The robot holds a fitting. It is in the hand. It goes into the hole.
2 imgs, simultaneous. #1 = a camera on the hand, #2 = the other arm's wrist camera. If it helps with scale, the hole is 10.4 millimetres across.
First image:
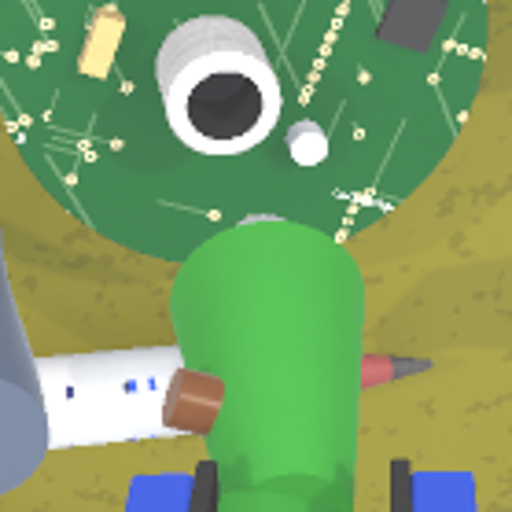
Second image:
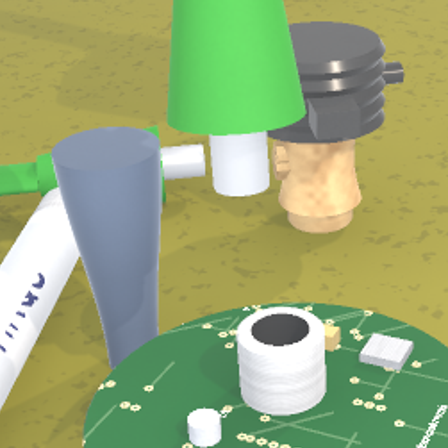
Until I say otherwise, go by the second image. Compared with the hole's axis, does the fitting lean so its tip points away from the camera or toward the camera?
toward
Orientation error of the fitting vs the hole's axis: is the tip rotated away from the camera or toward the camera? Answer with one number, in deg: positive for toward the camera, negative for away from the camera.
7.0
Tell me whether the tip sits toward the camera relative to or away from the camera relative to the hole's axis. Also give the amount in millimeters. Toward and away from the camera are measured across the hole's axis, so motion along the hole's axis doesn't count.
away, 0.5 mm
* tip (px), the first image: (262, 244)
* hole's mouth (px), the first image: (225, 106)
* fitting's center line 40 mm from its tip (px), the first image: (286, 474)
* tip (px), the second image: (241, 187)
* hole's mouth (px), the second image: (280, 329)
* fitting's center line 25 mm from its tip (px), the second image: (230, 31)
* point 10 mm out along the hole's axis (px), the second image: (277, 280)
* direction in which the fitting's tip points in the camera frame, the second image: [0.05, 0.91, 0.41]
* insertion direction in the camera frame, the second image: [0.04, 0.85, 0.52]
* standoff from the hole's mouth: 27.7 mm
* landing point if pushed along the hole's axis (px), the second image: (251, 329)
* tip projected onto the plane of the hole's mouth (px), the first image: (226, 139)
